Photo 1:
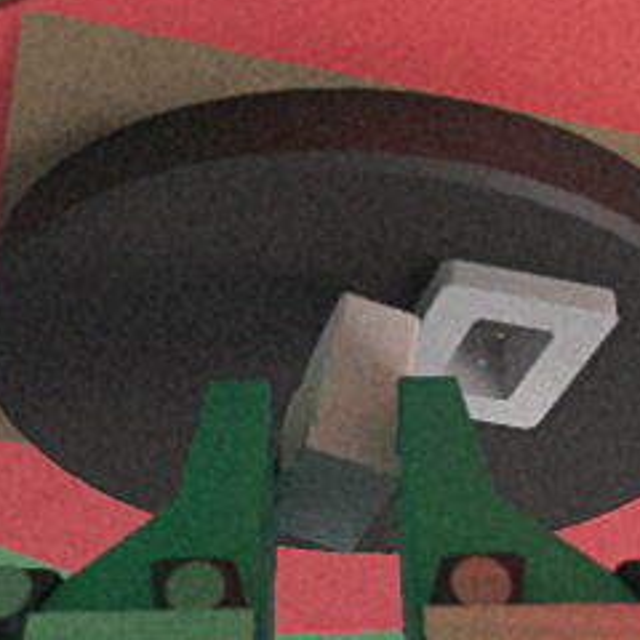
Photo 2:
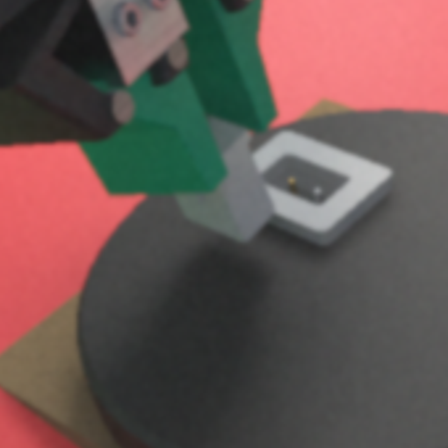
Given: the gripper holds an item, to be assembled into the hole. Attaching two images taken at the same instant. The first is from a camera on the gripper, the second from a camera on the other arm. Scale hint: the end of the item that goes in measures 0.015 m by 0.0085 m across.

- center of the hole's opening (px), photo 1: [492, 361]
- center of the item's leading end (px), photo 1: [362, 341]
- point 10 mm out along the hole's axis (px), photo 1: [496, 446]
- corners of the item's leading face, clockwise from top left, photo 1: [343, 289], [422, 316], [379, 390], [306, 366]
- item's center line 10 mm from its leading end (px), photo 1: [345, 424]
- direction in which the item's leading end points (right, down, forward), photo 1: [0.20, -0.63, 0.75]
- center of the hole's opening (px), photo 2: [302, 178]
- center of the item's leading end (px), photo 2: [230, 213]
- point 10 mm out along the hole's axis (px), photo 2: [293, 132]
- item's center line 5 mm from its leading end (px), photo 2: [221, 193]
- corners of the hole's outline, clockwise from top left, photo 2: [253, 179], [286, 152], [353, 178], [319, 206]
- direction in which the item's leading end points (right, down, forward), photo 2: [0.28, 0.72, 0.63]
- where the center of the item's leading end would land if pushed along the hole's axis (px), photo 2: [232, 223]
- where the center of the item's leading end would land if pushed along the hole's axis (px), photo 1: [362, 324]
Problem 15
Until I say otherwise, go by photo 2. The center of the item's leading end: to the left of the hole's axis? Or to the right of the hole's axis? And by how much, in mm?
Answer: 13 mm left
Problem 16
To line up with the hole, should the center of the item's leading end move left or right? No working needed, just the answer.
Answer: right
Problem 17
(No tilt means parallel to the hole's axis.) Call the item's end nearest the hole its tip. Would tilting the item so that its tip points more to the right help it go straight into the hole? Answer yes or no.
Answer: no
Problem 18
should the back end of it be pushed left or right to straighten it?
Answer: right
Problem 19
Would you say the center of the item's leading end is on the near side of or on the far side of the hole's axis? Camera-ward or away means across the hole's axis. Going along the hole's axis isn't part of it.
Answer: near side
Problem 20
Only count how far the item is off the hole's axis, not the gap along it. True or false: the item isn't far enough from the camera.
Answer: True
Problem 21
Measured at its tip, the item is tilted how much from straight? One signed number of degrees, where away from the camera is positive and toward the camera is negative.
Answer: +4°
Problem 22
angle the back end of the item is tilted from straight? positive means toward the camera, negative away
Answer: +4°
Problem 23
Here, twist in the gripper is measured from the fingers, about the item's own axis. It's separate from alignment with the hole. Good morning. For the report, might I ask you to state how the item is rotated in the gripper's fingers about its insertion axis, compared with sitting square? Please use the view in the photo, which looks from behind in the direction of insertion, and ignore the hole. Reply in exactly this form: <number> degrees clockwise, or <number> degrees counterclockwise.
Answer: 17 degrees clockwise
